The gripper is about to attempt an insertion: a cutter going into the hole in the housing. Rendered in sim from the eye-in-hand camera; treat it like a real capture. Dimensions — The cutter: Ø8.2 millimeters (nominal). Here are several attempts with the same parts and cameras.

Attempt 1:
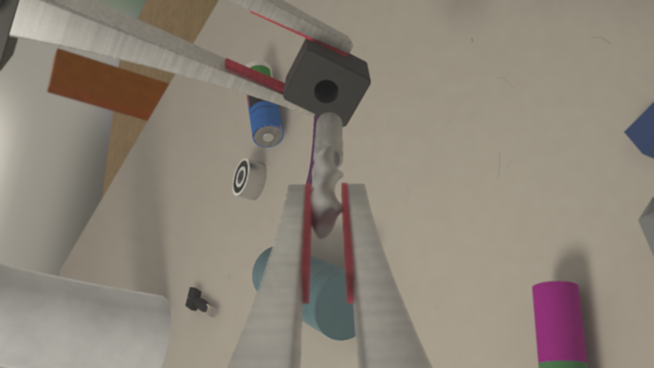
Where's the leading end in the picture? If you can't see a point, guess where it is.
(329, 123)
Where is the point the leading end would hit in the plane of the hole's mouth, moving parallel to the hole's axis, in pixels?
(328, 94)
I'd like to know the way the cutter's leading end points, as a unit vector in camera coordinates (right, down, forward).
[0.01, -0.38, 0.92]

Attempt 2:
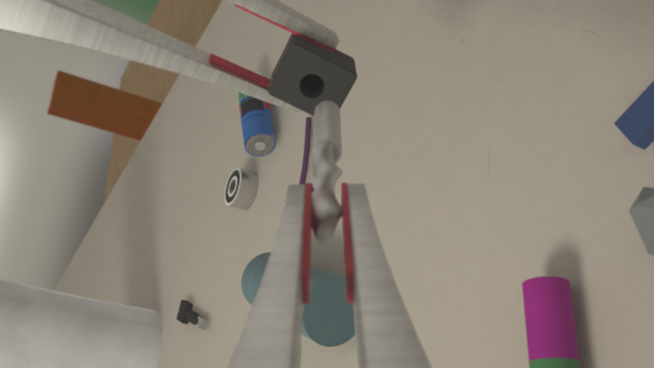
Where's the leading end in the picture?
(327, 112)
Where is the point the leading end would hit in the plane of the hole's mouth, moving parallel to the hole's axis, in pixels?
(326, 88)
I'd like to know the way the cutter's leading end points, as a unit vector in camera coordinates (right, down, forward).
[0.00, -0.45, 0.89]

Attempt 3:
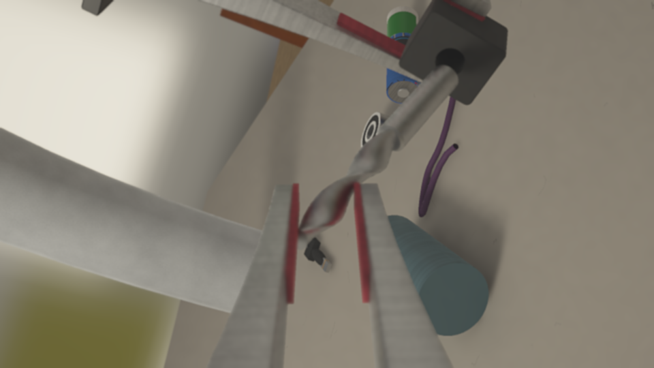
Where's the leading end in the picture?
(446, 76)
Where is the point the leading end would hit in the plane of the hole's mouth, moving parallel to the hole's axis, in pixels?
(448, 66)
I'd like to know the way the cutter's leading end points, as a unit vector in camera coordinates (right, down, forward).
[0.56, -0.60, 0.57]

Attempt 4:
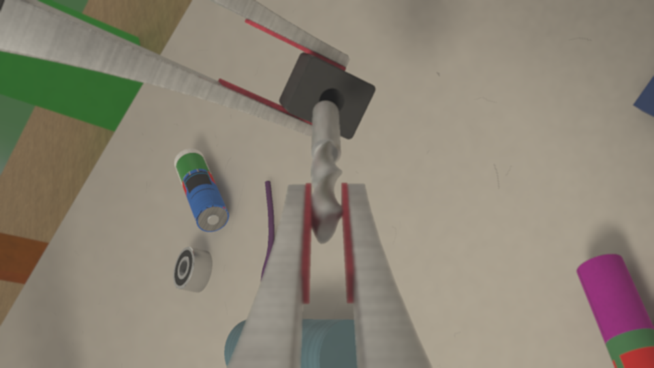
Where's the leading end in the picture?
(325, 112)
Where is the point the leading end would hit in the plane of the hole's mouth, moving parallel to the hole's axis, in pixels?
(315, 104)
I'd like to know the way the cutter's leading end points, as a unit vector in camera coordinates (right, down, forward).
[-0.01, -0.45, 0.89]

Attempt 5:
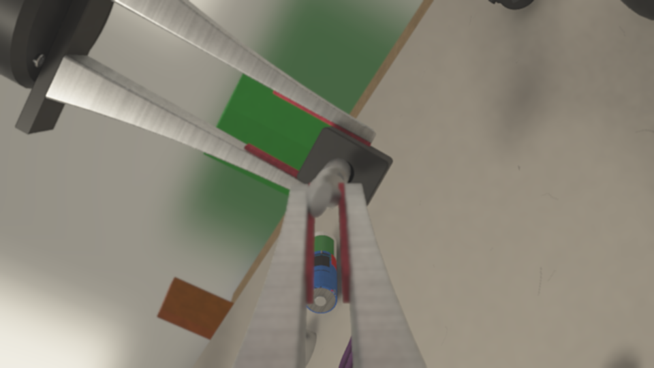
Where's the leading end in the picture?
(338, 170)
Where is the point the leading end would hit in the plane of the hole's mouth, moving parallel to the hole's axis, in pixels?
(341, 168)
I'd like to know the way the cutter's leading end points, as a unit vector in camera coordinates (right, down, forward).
[0.07, -0.11, 0.99]

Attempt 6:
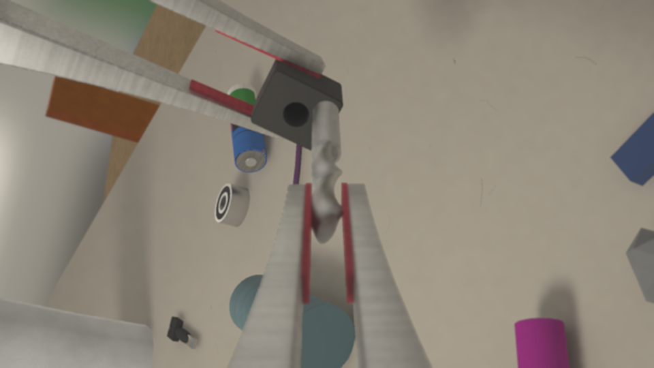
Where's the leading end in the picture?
(325, 112)
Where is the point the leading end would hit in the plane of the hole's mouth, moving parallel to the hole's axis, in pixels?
(325, 101)
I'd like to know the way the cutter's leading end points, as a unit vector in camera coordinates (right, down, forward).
[-0.01, -0.45, 0.90]

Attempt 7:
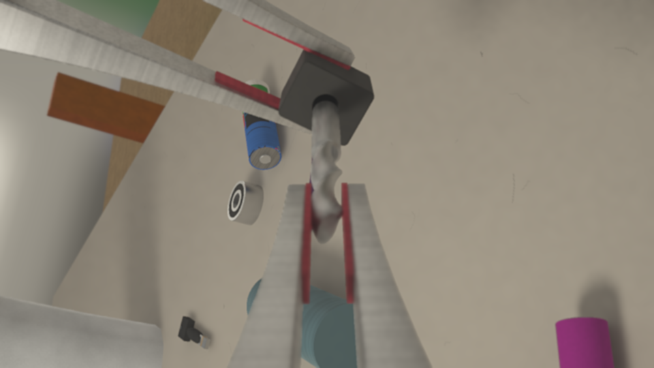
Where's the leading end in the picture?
(325, 112)
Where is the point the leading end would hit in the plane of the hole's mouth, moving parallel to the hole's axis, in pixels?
(325, 107)
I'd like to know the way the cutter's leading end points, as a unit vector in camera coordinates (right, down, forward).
[-0.01, -0.45, 0.89]

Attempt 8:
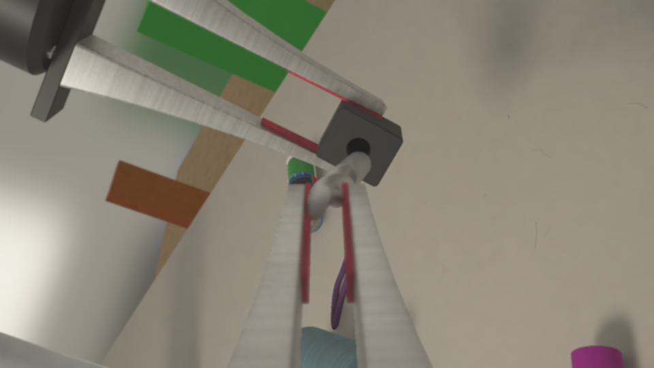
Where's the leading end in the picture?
(358, 164)
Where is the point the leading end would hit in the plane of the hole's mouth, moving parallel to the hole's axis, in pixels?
(360, 146)
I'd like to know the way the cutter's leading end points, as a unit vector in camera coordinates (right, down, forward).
[0.16, -0.15, 0.98]
